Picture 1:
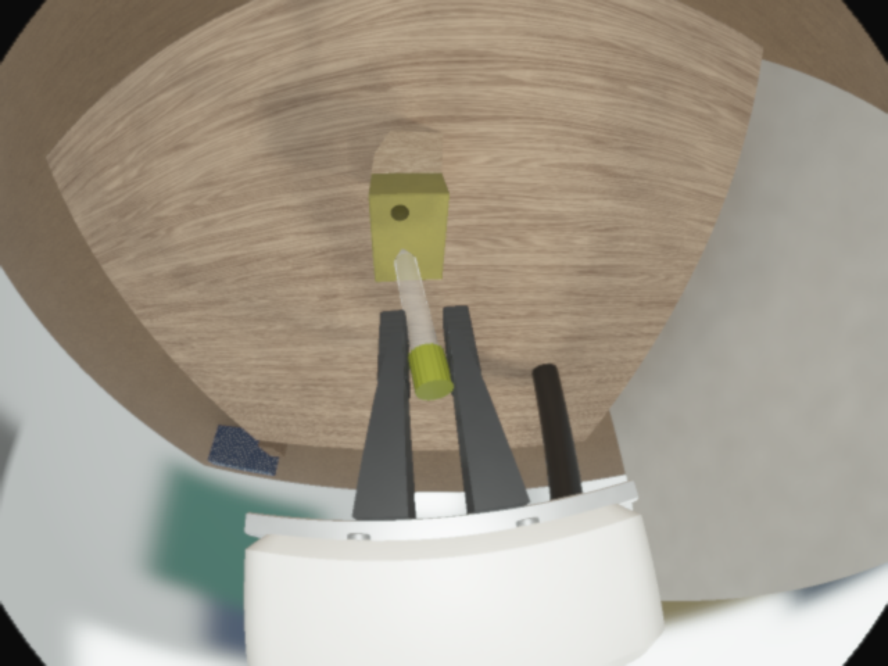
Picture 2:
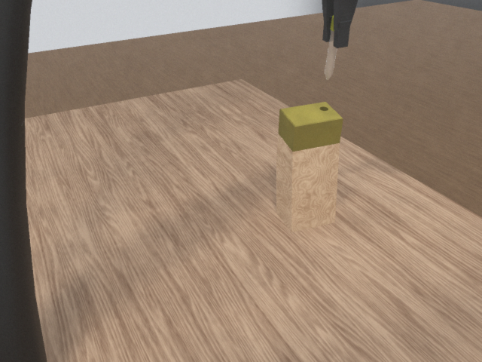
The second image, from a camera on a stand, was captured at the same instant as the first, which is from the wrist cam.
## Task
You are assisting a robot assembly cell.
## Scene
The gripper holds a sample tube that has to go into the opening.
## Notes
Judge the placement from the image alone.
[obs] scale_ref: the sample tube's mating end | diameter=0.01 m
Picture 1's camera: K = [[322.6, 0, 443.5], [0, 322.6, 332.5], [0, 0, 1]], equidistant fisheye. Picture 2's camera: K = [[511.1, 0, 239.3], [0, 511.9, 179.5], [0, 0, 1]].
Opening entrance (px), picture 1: (399, 213)
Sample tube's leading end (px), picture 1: (403, 251)
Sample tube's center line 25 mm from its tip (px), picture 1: (410, 284)
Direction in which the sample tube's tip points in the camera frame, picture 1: [-0.21, -0.74, 0.64]
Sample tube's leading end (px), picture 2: (327, 79)
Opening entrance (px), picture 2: (323, 108)
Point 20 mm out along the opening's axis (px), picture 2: (325, 94)
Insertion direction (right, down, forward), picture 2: [-0.01, 0.81, 0.59]
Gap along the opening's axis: 39.2 mm
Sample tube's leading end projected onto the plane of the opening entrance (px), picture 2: (323, 108)
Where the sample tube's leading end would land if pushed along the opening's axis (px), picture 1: (400, 213)
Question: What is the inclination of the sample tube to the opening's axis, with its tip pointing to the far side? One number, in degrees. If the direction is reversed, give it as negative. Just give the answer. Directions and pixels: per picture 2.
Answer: +3.8
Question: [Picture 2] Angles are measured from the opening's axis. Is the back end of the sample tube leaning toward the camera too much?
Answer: Yes
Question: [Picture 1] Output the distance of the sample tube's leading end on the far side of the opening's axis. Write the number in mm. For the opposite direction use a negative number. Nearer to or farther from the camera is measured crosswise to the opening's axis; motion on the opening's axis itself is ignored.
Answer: +0.3
